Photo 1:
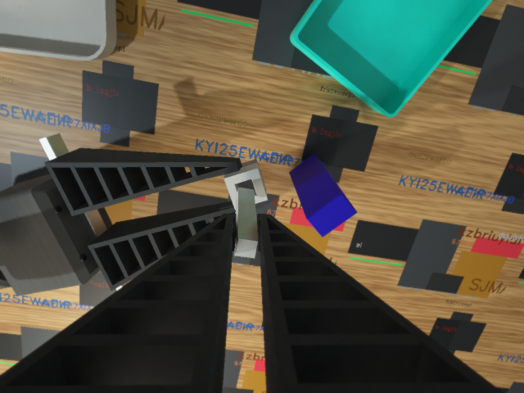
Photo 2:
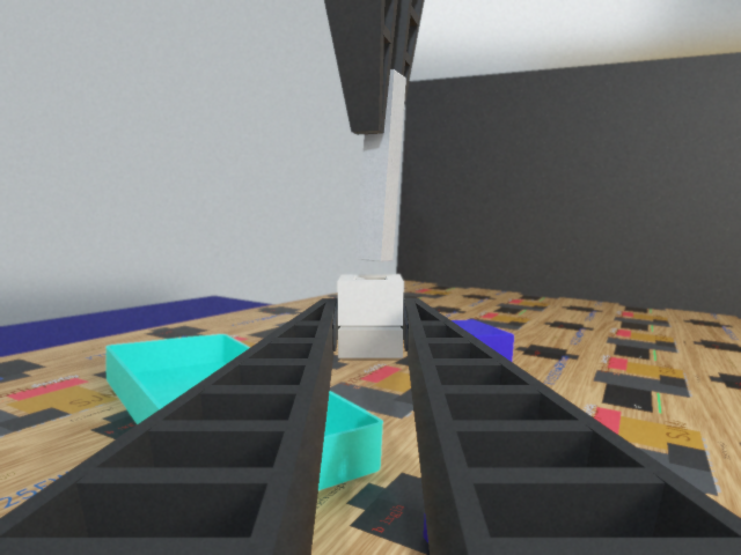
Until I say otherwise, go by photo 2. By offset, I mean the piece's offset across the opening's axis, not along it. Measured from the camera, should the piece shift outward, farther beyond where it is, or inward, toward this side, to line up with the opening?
Outward
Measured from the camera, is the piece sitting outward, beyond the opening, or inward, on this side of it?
Inward
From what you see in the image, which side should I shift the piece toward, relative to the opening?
The left
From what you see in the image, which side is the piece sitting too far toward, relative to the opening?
The right
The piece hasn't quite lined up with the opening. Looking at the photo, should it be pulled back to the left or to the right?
It should be pulled back to the left.
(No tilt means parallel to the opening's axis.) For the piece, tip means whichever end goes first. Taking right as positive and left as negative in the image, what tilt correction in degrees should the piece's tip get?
4°
